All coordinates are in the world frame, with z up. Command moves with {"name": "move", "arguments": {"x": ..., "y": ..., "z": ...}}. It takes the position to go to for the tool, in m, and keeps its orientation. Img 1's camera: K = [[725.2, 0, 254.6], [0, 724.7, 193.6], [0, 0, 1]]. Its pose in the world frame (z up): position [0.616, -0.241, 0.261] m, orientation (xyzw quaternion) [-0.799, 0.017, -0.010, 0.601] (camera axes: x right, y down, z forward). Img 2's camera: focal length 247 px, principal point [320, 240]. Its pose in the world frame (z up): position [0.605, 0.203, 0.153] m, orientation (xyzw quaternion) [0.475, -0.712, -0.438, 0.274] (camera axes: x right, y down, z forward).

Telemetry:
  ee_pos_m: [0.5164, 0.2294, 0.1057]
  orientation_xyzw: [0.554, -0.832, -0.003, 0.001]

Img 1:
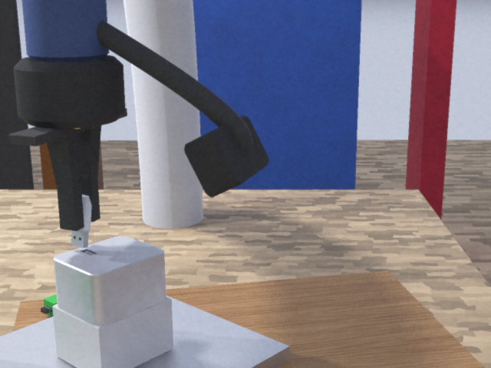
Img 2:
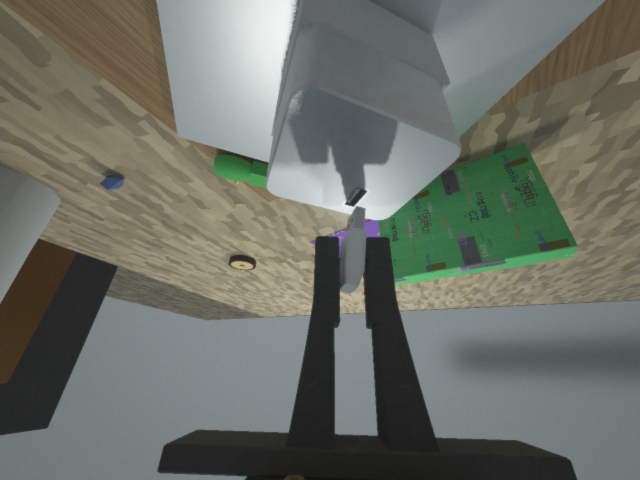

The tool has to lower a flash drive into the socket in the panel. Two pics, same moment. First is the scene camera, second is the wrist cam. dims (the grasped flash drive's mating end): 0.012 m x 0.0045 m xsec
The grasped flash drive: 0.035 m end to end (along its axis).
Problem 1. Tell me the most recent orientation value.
[0.554, -0.832, -0.003, 0.001]

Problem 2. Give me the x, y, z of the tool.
[0.5164, 0.2294, 0.1057]
